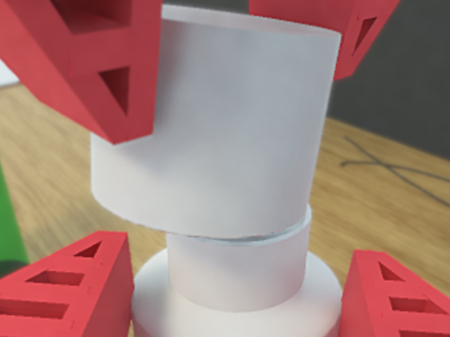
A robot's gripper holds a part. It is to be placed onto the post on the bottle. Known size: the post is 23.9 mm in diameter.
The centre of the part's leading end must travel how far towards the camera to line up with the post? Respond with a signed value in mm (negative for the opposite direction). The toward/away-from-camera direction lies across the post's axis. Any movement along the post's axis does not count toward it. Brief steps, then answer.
Leading end at (201, 192), post at (238, 205)
Gap along the axis ≈ 6.1 mm
Pushed straight on, it lands at (201, 228)
Its miss has a component of 23.5 px towards the camera
Scale that way ≈ 3.09 px/mm
Offset = 23.5 / 3.09 = 7.6 mm
So: -7.6

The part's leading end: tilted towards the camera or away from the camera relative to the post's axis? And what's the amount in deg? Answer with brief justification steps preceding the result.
If it were straight, the part would be seen about 64° from end-on
It's seen about 69° from end-on
Its rear end leans 69 - 64 = 5° away from the camera, so its leading end points towards the camera
So: 5° towards

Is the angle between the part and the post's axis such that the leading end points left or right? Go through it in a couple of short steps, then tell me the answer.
Leading end at (201, 192)
20 mm back along its center line: (215, 46)
If it were straight, that would be at (197, 47)
The difference has a component of 17.4 px right
At about 7.93 px/mm, that's 17.4 / 7.93 = 2.2 mm
Its rear end leans asin(2.2 / 20) = 6° that way, so its leading end points left
So: Left

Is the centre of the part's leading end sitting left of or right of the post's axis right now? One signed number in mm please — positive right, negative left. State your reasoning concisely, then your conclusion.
Leading end at (201, 192), post at (238, 205)
Gap along the axis ≈ 6.1 mm
Pushed straight on, it lands at (201, 228)
Its miss has a component of 36.1 px left
Scale that way ≈ 6.35 px/mm
Offset = 36.1 / 6.35 = 5.7 mm
So: -5.7
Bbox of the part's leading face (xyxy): [91, 159, 305, 239]
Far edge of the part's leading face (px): (202, 160)
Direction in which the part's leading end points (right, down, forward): [-0.12, 0.88, 0.45]
